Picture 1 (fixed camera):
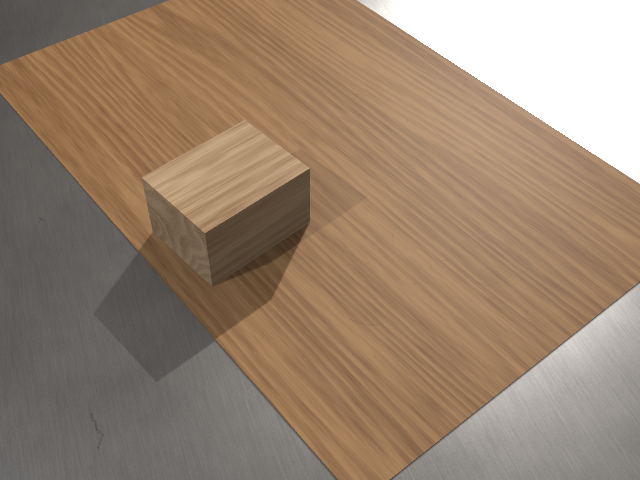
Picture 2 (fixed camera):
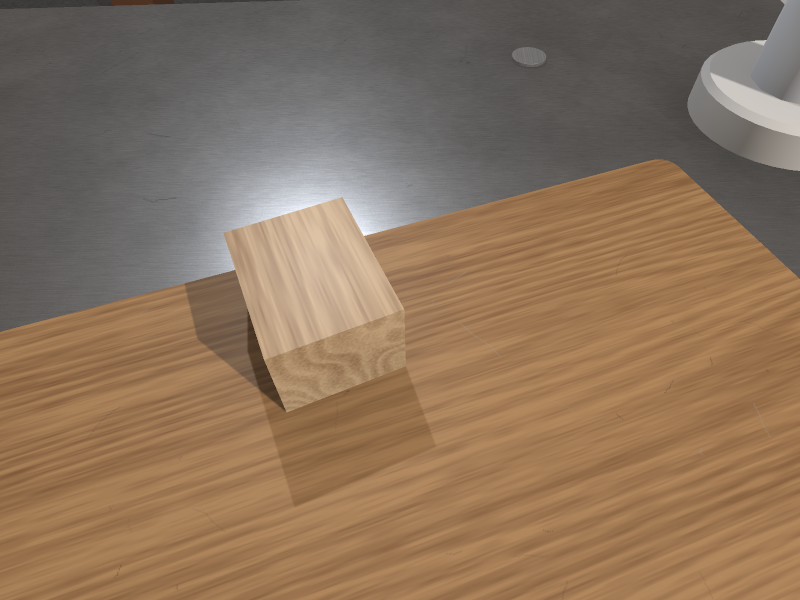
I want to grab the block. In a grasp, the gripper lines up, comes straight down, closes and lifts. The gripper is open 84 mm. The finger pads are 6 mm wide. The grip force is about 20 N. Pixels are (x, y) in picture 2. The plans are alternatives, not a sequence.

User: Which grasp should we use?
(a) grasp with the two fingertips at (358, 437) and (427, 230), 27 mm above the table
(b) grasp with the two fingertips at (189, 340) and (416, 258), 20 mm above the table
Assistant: (b)
